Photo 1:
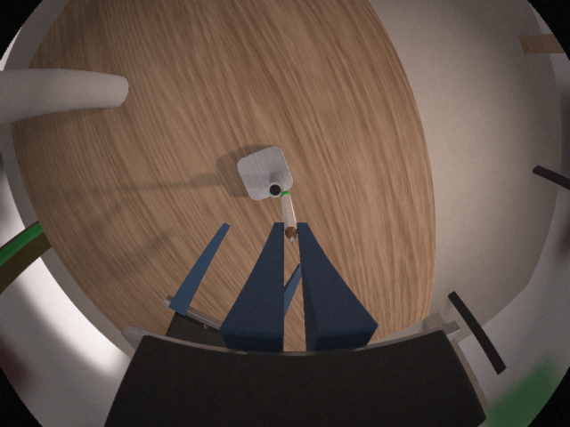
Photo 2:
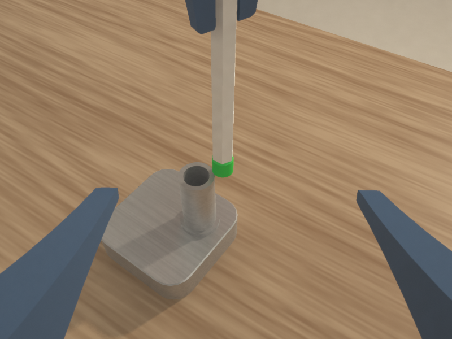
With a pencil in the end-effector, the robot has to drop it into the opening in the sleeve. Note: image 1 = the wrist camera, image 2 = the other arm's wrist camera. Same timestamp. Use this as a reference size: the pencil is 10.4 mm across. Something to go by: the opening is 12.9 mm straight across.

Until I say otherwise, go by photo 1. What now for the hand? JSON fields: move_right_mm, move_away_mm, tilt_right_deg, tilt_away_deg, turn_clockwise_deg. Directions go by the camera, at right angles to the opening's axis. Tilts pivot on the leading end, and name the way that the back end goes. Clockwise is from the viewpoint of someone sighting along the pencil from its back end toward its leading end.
{"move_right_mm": -12.1, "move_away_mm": -4.8, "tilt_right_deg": -2, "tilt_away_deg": 2, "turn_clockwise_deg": 0}
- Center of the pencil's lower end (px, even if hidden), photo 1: (285, 195)
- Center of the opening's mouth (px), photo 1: (275, 190)
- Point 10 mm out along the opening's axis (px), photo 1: (274, 192)
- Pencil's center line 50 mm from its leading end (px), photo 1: (288, 211)
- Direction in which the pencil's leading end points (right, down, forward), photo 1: [-0.04, -0.37, 0.93]
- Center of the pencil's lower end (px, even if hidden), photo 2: (222, 171)
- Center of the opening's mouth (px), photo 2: (196, 175)
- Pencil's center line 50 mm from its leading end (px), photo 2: (223, 87)
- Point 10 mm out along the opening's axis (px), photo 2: (195, 162)
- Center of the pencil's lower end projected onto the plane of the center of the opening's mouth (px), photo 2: (222, 173)
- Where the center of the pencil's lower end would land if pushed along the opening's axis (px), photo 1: (285, 194)

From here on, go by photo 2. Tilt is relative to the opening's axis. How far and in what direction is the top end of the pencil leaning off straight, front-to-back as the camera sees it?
3° away from the camera

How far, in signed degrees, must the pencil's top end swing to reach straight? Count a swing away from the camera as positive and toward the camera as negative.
-3°
